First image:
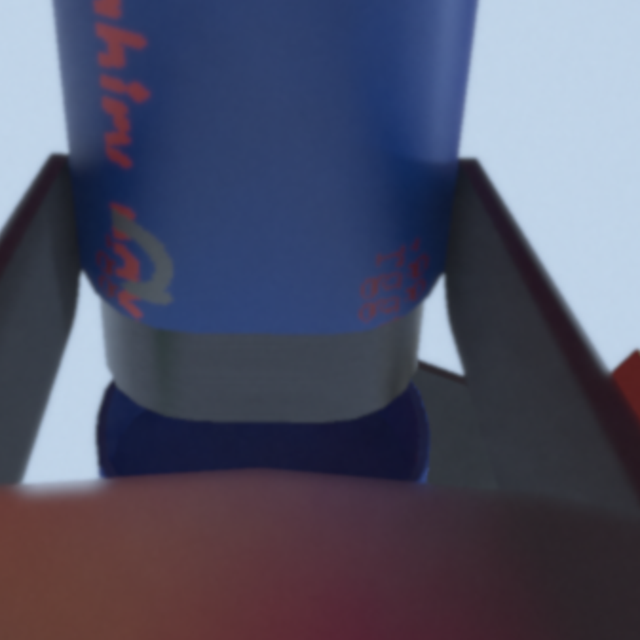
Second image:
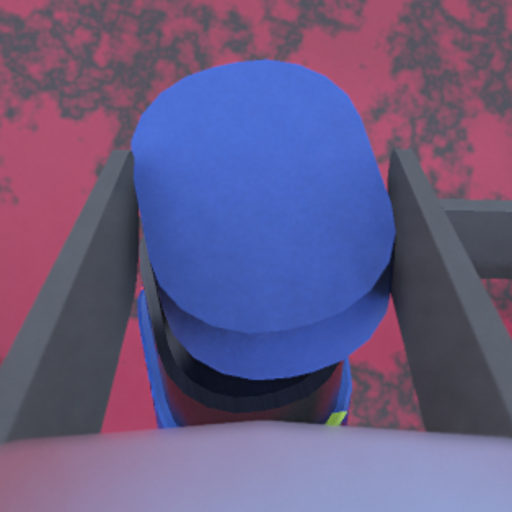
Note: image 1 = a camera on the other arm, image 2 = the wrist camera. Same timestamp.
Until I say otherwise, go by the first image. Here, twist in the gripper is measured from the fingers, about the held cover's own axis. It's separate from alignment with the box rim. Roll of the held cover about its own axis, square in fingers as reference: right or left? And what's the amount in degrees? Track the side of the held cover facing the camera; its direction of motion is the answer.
12° left
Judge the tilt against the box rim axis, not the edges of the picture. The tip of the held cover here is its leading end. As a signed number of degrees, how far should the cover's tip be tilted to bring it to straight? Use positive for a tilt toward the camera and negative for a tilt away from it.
-3°
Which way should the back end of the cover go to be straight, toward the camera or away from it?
Toward the camera, by 3°.
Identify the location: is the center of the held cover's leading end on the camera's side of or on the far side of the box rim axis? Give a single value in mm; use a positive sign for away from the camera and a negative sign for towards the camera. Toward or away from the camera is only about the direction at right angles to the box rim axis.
-3.7
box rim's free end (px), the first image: (261, 335)
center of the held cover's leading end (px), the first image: (262, 425)
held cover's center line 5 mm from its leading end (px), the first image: (261, 447)
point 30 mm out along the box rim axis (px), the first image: (259, 483)
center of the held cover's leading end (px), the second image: (264, 238)
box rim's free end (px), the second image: (240, 289)
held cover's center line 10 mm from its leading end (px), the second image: (260, 198)
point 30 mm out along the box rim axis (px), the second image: (236, 171)
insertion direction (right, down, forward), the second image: [0.00, 0.59, 0.81]
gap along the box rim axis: 13.0 mm
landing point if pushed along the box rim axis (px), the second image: (264, 285)
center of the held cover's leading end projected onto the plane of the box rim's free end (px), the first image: (263, 357)
